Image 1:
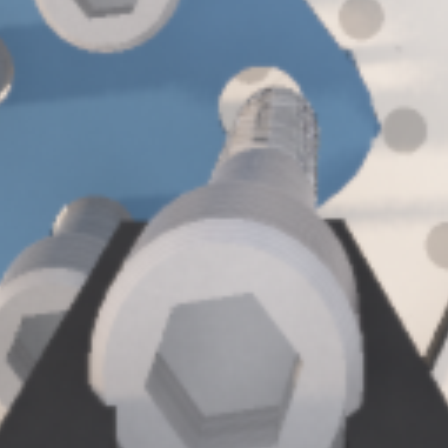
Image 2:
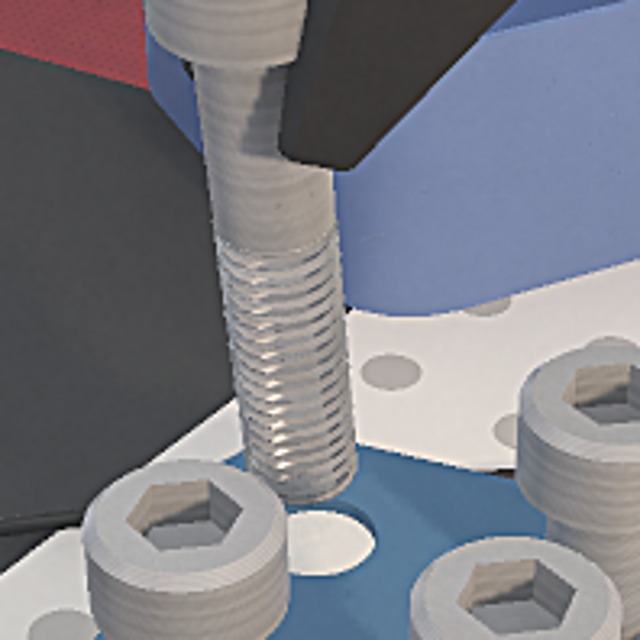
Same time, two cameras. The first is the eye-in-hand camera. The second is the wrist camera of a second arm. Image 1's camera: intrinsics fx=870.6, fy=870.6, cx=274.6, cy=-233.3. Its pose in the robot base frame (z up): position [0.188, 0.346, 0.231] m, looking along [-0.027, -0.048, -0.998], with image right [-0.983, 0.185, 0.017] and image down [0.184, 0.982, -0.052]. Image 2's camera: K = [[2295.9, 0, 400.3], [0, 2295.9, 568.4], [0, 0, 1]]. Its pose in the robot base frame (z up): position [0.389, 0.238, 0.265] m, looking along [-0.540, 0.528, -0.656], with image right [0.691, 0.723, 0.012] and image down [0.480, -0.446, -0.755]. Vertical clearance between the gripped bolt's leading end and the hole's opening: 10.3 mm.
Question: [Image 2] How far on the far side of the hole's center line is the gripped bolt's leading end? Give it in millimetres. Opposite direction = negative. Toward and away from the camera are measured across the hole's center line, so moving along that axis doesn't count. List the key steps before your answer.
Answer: Image 2: tip at [302, 469], hole at [315, 535]
Image 1: tip at [277, 127], hole at [261, 110]
Let g be the gap along the axis, d the offset away from image 2's camera, and s the offset to the right in image 2
s ≈ -1.7 mm
In image 2 it looks 9.4 mm out along the axis: 0.76 g + 0.64 d = 9.4
In image 1 it looks 3.0 mm across the axis (right is positive): 0.86 d - 0.52 s = 3.0
Solving: g = 10.3 mm, d = 2.5 mm
Final answer: 2.5

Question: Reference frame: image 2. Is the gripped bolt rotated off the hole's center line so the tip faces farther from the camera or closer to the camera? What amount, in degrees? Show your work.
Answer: Tip at [302, 469]
50 mm back along its center line: [271, 190]
If it were straight, that would be at [296, 162]
The difference has a component of 25.0 px closer to the camera
At about 4.16 px/mm, that's 25.0 / 4.16 = 6.0 mm
Its tail end leans asin(6.0 / 50) = 7° that way, so its tip points farther from the camera
Final answer: farther, 7°

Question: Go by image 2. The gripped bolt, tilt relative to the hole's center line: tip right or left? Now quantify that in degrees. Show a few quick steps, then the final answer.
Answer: Tip at [302, 469]
50 mm back along its center line: [271, 190]
If it were straight, that would be at [296, 162]
The difference has a component of 24.8 px left
At about 7.91 px/mm, that's 24.8 / 7.91 = 3.1 mm
Its tail end leans asin(3.1 / 50) = 4° that way, so its tip points right
Final answer: right, 4°
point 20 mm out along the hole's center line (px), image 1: [261, 148]
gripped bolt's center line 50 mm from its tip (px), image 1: [257, 217]
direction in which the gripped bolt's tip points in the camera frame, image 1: [0.05, 0.17, 0.98]
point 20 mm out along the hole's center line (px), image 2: [313, 425]
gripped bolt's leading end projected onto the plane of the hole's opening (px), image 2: [303, 525]
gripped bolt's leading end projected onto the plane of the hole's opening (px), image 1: [276, 109]
